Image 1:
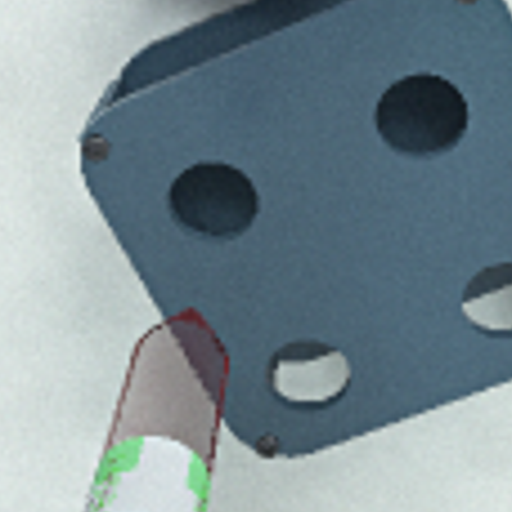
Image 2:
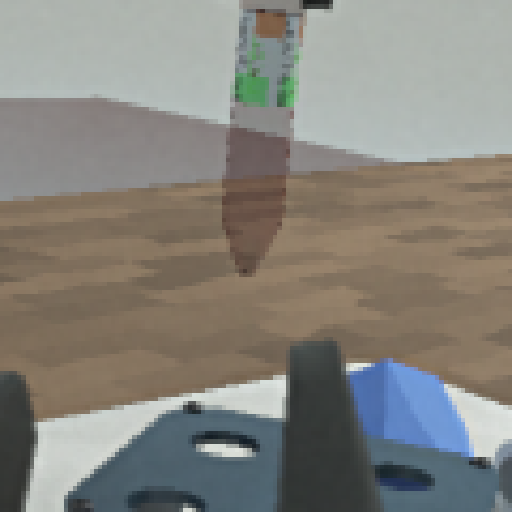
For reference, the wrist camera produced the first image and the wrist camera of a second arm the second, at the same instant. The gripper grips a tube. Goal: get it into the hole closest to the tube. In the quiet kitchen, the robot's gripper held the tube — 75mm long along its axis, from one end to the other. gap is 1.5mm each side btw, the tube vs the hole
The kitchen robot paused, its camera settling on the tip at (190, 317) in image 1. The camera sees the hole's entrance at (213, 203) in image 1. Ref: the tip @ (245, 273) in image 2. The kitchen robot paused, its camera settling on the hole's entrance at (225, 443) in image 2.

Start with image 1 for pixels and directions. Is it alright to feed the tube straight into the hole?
Yes. It's lined up and straight, so push it straight in.
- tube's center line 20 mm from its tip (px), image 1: (172, 397)
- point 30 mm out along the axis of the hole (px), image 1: (193, 286)
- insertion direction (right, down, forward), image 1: [0.00, -0.37, 0.93]
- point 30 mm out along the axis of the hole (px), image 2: (238, 315)
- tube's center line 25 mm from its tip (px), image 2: (257, 159)
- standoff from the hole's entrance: 39.5 mm
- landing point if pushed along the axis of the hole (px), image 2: (228, 444)
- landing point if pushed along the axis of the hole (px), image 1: (217, 202)
